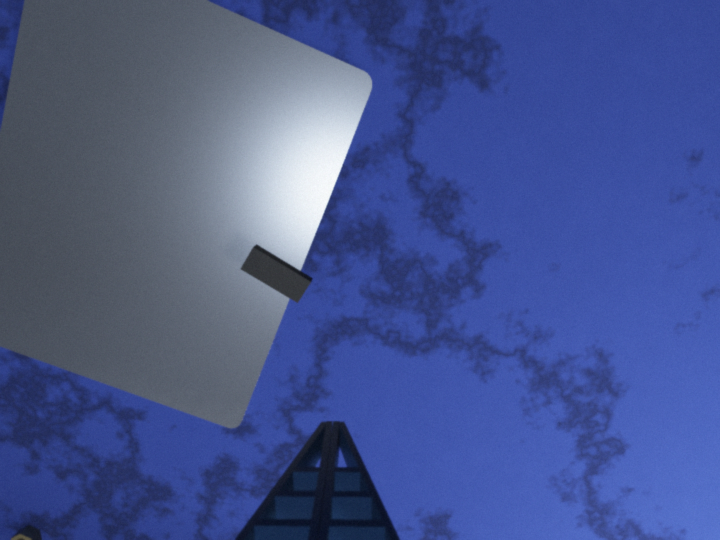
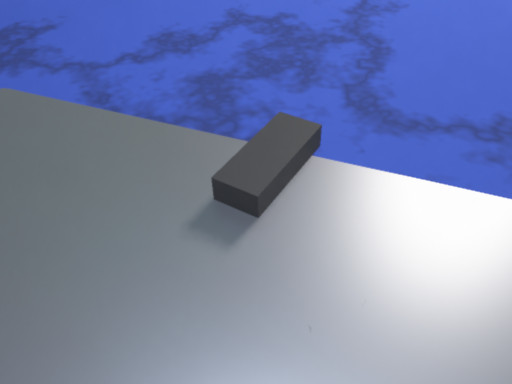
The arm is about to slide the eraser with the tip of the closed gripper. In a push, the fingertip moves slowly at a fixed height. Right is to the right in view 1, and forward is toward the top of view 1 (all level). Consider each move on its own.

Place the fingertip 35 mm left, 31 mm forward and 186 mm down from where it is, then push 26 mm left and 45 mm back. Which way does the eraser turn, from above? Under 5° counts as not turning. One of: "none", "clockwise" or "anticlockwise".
clockwise

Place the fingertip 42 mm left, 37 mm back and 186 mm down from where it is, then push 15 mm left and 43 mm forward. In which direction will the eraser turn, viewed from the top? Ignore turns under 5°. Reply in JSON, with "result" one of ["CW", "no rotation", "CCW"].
{"result": "CCW"}

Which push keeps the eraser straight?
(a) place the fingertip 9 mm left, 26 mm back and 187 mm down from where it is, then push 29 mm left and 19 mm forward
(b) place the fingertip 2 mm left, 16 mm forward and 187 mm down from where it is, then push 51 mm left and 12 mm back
(a)

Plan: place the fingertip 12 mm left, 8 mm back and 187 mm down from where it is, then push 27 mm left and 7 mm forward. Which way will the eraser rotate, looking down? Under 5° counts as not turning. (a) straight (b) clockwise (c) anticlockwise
a

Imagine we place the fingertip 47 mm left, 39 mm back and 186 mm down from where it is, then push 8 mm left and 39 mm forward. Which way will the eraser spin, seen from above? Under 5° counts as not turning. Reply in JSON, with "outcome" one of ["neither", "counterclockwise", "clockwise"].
{"outcome": "counterclockwise"}

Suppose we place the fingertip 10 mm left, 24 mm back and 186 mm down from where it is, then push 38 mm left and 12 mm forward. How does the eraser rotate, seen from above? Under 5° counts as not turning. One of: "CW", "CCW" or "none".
CW

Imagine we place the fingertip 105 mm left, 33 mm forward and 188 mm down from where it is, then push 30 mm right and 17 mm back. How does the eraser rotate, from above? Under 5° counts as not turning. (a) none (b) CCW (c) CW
a

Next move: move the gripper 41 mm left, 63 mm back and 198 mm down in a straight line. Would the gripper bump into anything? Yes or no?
Yes

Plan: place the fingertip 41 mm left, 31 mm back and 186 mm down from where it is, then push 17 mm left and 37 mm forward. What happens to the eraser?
It slides, and turns counterclockwise by about 30° (seen from above).

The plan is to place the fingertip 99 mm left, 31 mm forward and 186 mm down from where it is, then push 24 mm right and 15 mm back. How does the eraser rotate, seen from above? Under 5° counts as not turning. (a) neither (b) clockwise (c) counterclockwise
a

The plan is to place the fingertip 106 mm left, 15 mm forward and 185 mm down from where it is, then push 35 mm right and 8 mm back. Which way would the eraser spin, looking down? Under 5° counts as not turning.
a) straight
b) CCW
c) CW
a

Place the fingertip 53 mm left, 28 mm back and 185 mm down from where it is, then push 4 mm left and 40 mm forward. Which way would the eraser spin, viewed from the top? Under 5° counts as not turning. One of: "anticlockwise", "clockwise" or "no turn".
anticlockwise

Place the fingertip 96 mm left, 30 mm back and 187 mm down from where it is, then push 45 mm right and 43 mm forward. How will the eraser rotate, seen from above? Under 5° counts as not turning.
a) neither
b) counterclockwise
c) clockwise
c

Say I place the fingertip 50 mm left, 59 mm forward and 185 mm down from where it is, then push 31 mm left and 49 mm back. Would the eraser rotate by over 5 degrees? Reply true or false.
true

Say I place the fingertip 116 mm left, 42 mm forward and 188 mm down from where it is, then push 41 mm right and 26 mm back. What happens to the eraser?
It slides along with almost no turn.

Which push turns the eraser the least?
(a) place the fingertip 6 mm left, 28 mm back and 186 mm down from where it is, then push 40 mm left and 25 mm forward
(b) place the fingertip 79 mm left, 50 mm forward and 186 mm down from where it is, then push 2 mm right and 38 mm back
(a)
